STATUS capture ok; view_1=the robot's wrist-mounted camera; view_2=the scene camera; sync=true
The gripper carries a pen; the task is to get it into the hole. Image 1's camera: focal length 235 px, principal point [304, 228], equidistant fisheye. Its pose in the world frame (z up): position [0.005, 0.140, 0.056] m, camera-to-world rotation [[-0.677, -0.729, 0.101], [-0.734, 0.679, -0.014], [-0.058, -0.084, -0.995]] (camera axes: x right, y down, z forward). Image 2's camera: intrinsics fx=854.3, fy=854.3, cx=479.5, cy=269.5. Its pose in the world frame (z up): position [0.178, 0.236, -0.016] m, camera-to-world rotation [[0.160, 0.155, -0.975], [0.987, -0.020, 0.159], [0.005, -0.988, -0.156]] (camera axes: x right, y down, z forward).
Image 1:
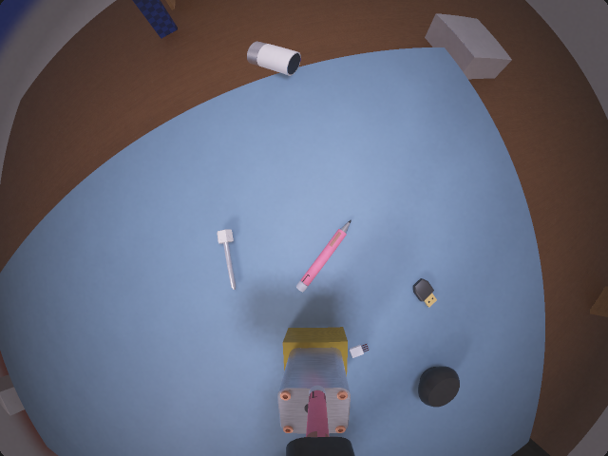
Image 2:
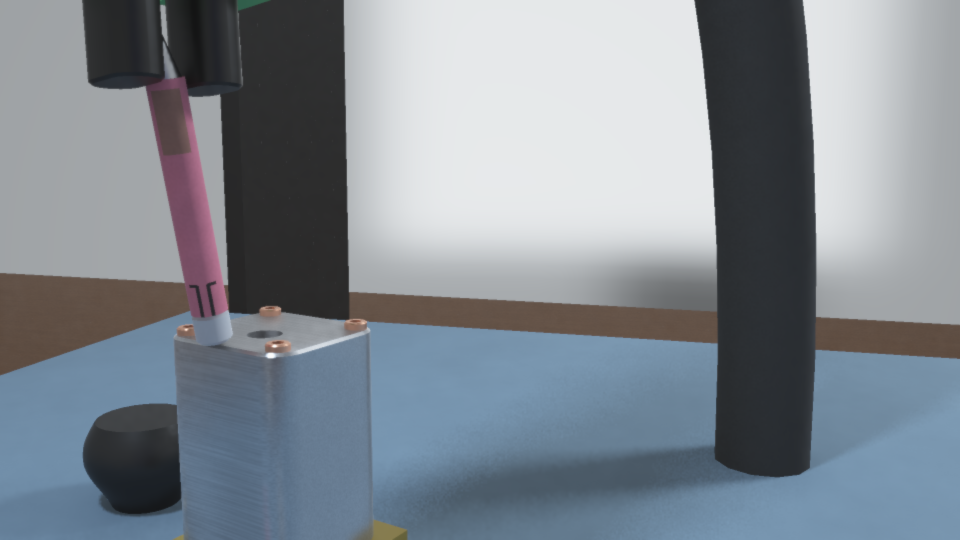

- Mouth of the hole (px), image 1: [312, 408]
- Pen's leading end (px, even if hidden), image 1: [317, 391]
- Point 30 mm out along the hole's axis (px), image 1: [310, 439]
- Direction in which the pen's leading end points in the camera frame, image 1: [0.05, 0.25, 0.97]
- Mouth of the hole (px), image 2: [264, 334]
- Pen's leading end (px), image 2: [215, 340]
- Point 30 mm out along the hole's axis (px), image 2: [261, 231]
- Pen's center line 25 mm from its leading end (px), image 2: [198, 253]
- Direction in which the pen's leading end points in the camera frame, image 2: [0.09, 0.95, 0.28]
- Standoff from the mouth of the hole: 0.8 mm
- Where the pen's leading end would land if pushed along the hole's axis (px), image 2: [215, 343]
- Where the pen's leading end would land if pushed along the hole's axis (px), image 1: [317, 390]
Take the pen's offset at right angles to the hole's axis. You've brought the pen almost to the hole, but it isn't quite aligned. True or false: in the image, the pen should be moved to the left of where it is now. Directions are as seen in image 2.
False
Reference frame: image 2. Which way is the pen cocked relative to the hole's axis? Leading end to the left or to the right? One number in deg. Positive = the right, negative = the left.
7
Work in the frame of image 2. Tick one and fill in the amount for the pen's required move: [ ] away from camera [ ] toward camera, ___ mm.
Away from camera, 7.8 mm
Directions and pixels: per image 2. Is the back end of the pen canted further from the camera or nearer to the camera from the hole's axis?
Nearer
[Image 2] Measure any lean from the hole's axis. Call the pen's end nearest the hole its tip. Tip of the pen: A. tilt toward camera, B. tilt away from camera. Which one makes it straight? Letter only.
A
